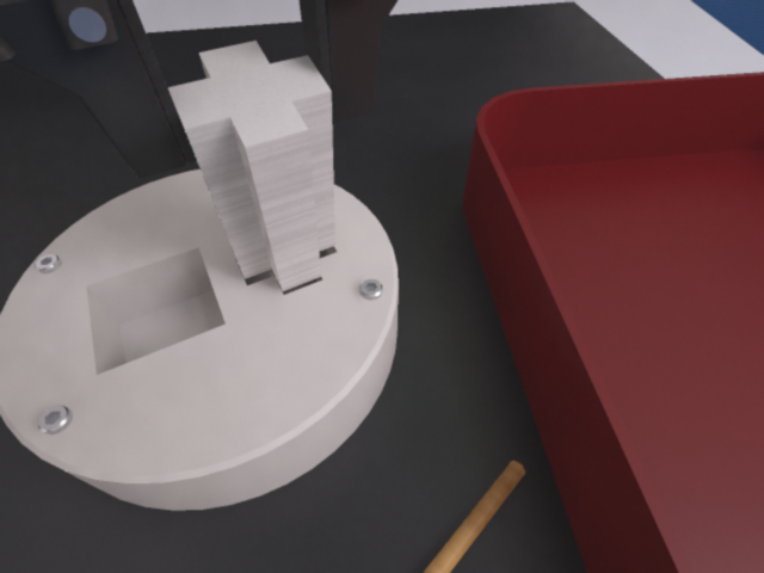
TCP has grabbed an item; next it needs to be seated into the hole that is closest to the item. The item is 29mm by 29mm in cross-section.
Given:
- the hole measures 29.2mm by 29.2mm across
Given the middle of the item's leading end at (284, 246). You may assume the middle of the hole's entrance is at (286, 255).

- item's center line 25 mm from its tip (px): (272, 192)
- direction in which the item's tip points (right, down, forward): [-0.08, 0.48, 0.87]
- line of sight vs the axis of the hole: 45°
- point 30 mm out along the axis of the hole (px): (265, 176)
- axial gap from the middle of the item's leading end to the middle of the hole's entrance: 3.1 mm
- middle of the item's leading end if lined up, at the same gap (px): (285, 248)
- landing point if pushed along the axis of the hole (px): (285, 253)
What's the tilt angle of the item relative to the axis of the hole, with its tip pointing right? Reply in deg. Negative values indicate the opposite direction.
-2
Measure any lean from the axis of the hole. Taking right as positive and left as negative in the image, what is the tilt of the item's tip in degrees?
-2°
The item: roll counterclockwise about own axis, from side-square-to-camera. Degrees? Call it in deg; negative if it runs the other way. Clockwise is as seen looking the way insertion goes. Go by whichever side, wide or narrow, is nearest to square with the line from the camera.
+11
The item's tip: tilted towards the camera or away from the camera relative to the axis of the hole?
away
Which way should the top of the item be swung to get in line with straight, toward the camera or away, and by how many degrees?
Away from the camera, 12°
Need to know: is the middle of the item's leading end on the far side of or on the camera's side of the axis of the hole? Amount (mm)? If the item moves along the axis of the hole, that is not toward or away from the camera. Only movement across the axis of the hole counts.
1.0 mm to the far side
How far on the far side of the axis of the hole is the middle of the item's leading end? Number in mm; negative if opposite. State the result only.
+1.0
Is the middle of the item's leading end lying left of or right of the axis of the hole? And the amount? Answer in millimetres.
0.1 mm left
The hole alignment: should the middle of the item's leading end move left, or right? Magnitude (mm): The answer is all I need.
0.1 mm right
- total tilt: 12°
